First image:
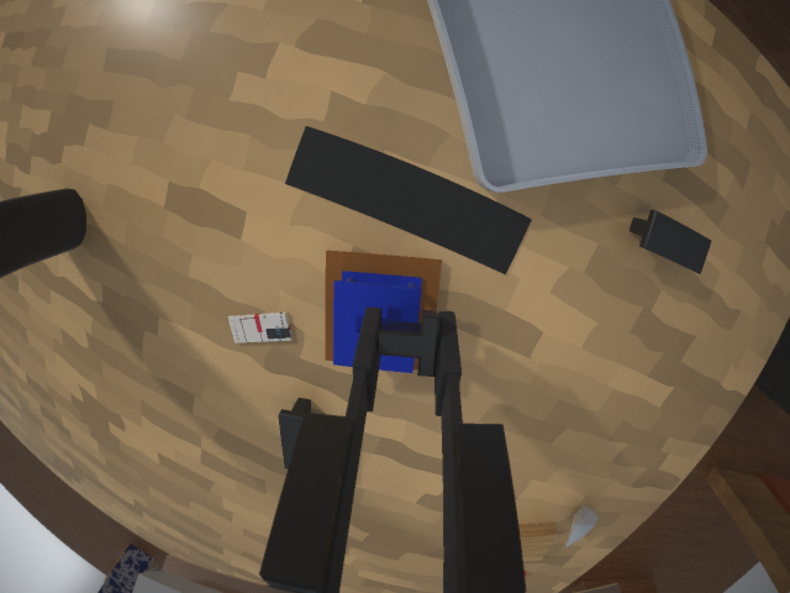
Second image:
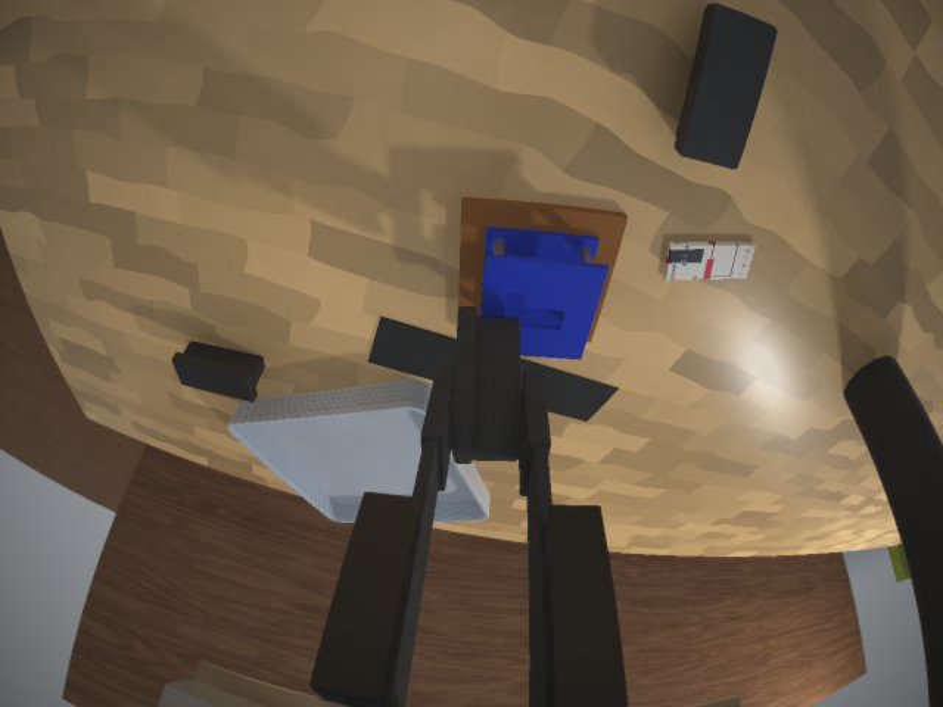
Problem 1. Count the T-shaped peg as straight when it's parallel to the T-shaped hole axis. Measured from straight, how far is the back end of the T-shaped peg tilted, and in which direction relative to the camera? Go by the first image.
18°, toward the camera
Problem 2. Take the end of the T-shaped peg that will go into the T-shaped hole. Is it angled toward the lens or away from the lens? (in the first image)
Away from the lens
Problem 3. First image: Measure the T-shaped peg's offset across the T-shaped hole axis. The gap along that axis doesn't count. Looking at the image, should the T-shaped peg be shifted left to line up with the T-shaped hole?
Yes
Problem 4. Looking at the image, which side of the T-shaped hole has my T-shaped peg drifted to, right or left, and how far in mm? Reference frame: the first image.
Right, 18 mm
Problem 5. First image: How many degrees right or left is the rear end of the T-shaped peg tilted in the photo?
3° left.
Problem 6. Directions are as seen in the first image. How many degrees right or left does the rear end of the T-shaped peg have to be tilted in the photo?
3° right.
